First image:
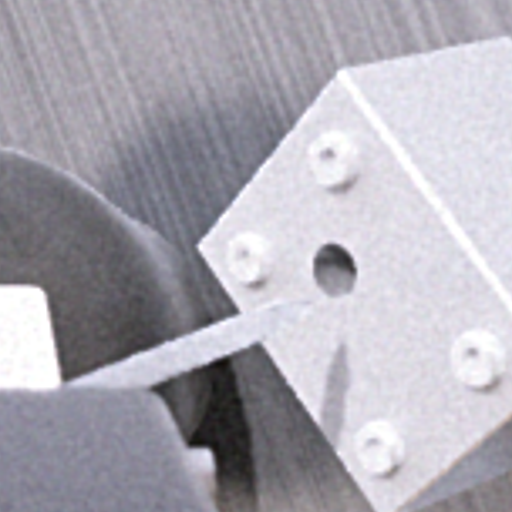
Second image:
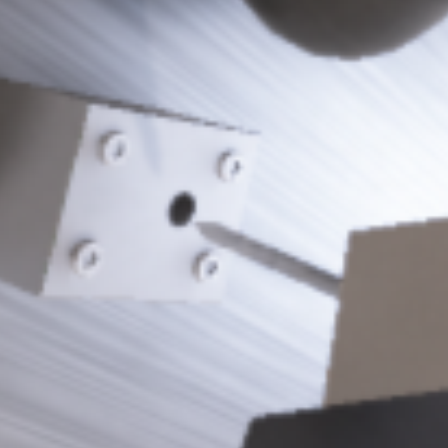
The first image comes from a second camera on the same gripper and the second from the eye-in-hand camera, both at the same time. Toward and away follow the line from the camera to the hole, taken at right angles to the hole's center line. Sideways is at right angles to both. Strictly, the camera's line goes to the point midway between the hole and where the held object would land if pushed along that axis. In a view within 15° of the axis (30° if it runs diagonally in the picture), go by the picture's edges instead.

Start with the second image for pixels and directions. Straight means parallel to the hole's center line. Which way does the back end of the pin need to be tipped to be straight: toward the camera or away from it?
The back end needs to be tipped away from the camera.
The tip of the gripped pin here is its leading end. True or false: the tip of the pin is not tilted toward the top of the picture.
False
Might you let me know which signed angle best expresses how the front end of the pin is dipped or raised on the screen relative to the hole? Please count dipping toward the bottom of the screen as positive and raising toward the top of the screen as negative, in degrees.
-3.7°
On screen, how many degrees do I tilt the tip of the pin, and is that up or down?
3.7°, down
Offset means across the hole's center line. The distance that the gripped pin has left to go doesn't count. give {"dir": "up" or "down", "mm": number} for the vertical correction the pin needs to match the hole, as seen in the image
{"dir": "up", "mm": 1}
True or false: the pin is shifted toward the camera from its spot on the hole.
True
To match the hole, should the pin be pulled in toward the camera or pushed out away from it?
Pushed out
